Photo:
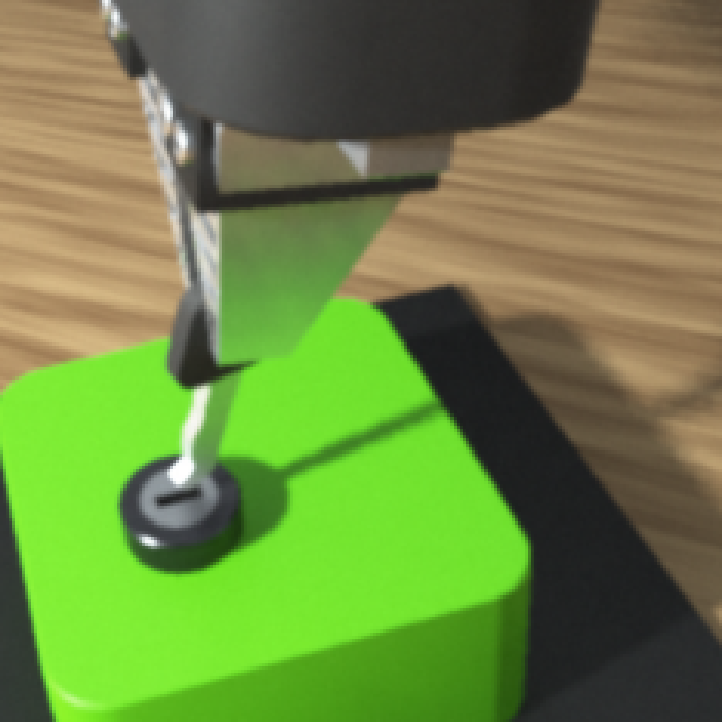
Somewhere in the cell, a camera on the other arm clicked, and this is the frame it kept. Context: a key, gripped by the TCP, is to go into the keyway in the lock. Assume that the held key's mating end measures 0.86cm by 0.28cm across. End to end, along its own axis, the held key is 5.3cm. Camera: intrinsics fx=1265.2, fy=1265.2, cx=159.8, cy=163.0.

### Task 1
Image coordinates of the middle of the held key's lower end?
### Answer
(189, 481)
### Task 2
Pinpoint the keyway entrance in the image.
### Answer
(178, 496)
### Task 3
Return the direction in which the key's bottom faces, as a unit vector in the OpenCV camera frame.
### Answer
[-0.17, 0.80, 0.58]
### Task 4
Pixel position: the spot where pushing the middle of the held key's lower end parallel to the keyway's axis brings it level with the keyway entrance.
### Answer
(190, 493)
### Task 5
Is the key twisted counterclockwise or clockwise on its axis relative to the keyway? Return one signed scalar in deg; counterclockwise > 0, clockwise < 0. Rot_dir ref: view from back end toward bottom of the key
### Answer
+22
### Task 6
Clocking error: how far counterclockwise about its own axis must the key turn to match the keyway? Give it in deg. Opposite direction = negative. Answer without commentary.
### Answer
-22
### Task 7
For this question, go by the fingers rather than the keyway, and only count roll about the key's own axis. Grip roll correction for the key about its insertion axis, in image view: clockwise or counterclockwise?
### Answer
clockwise
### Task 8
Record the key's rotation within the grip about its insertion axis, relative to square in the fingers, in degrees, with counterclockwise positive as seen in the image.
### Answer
+24°
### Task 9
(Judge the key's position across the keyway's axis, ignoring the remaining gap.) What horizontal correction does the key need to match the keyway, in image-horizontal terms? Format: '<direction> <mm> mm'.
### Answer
left 2 mm
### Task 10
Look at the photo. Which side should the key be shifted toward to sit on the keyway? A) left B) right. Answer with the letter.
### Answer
A
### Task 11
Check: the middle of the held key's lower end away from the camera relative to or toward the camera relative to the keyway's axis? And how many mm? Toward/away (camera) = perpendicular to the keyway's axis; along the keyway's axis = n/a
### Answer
0 mm
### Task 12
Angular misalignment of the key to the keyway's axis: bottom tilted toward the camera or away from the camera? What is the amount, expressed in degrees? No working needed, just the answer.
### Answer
5 degrees away
